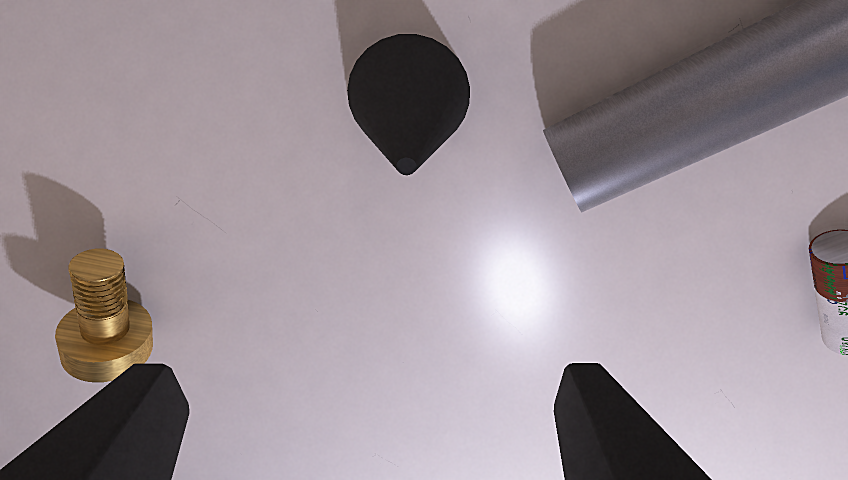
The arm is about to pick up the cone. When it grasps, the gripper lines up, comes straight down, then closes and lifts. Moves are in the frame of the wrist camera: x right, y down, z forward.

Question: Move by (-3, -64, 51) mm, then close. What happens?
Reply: It's held firmly, and lifts cleanly.

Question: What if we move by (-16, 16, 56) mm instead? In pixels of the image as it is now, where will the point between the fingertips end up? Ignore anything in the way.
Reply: (339, 386)

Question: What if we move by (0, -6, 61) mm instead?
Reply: (389, 316)

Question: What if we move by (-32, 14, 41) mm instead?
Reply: (279, 392)

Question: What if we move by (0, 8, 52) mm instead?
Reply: (387, 364)

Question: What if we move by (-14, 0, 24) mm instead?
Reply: (327, 360)

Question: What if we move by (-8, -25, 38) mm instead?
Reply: (358, 263)

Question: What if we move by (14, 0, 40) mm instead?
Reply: (432, 347)

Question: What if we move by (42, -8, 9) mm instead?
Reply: (554, 341)
